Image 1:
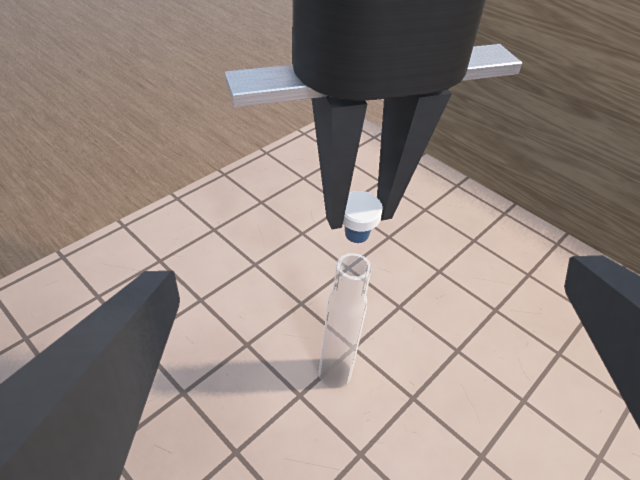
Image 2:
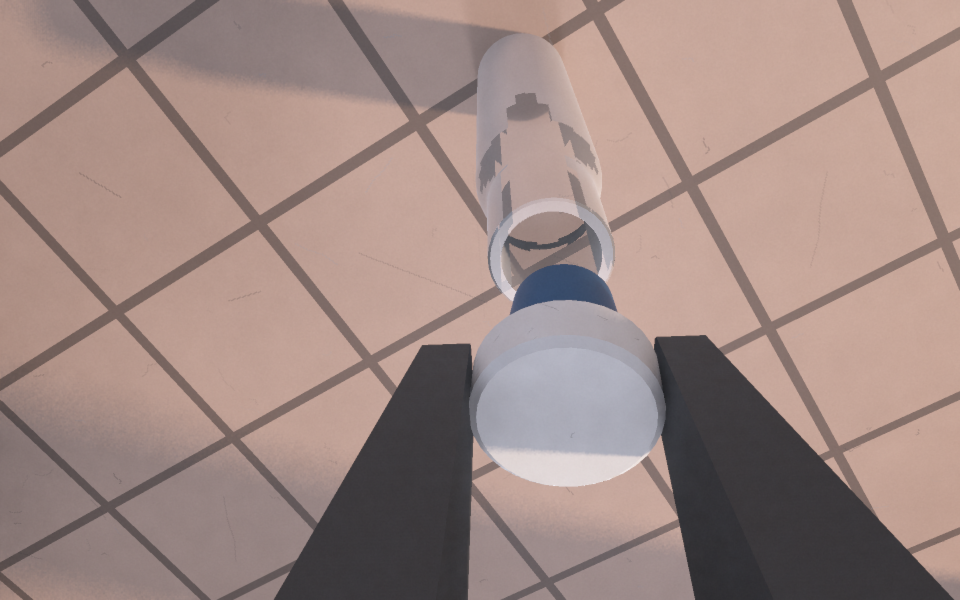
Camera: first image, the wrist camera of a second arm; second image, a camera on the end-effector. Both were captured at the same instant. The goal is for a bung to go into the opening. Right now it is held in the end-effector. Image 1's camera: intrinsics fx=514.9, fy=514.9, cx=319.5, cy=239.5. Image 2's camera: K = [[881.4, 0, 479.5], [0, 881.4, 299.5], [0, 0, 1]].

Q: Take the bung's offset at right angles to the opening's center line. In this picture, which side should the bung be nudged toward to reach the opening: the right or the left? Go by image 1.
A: It should be nudged toward the right.

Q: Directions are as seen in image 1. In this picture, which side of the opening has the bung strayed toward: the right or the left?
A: It has strayed toward the left.

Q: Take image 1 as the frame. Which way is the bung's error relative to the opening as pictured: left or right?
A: Left

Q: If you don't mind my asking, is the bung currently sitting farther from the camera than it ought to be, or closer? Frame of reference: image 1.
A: farther

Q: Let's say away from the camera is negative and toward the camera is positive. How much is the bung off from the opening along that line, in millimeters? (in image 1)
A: -3.1 mm

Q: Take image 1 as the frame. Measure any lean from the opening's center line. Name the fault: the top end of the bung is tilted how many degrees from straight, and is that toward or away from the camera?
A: 6 degrees toward the camera

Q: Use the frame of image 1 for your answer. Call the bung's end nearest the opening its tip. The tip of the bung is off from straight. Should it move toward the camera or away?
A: toward

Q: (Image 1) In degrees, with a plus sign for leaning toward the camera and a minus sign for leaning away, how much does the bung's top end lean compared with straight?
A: +6°
